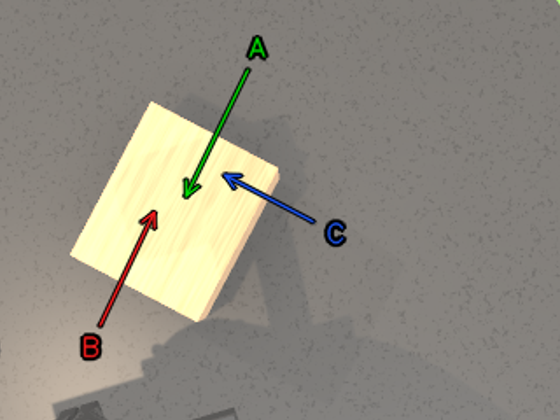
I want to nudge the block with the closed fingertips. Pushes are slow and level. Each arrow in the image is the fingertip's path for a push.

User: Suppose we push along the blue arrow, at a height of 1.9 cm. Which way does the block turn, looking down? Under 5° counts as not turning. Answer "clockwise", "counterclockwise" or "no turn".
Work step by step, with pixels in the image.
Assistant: The push goes from (313, 221) to (225, 175).
In the image, it goes mostly left.
The center of mass is at (180, 215).
The push's line passes above the center of mass.
Pushing left, above the center of mass, turns it counterclockwise.
Answer: counterclockwise
